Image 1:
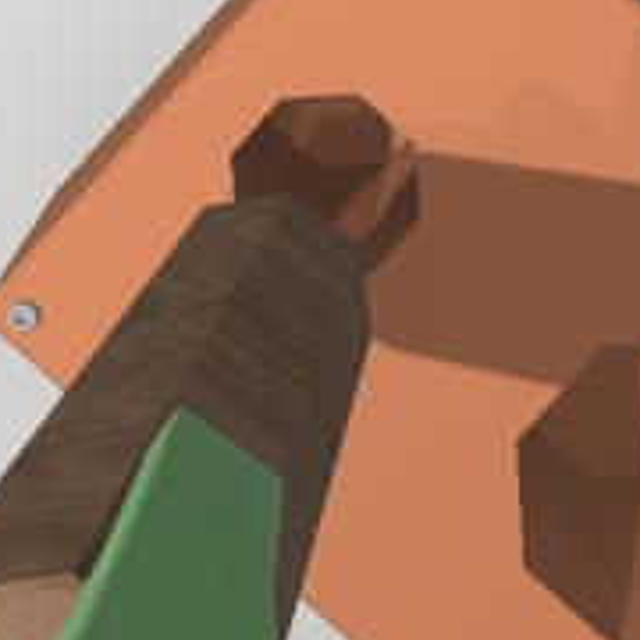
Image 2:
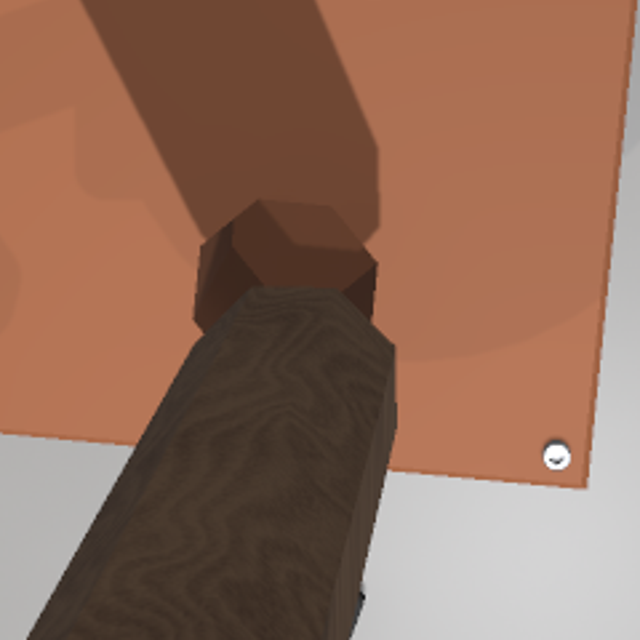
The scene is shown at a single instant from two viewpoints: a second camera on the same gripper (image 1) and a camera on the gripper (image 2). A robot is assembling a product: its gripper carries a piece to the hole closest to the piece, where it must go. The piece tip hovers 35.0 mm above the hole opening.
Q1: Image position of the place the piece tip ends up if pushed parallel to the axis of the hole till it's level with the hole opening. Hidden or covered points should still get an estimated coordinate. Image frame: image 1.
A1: [291, 201]

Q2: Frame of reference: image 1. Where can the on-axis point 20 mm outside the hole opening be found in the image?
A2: [312, 240]

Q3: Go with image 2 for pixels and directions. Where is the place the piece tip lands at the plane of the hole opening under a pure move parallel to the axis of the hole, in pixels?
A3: [315, 309]

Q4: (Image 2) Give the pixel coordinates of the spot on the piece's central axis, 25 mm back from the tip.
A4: [261, 473]

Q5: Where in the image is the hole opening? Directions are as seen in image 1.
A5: [325, 187]

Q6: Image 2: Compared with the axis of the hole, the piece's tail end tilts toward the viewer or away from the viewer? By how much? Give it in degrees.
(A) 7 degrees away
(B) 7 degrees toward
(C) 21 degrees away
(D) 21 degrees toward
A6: A

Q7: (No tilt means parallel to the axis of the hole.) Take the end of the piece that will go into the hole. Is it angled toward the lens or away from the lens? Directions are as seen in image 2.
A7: Toward the lens

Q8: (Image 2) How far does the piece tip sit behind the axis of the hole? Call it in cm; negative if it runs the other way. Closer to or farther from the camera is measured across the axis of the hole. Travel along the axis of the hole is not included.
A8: 0.1

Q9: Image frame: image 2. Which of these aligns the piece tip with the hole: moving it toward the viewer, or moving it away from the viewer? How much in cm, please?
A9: 0.1 cm toward

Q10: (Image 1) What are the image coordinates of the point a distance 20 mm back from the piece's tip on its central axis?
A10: [236, 358]

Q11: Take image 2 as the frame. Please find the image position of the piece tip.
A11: [296, 383]

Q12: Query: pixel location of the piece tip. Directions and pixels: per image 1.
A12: [263, 304]

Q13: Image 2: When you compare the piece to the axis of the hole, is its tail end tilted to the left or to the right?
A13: left

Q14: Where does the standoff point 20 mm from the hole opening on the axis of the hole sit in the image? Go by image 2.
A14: [272, 329]

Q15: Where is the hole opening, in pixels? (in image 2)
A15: [285, 291]
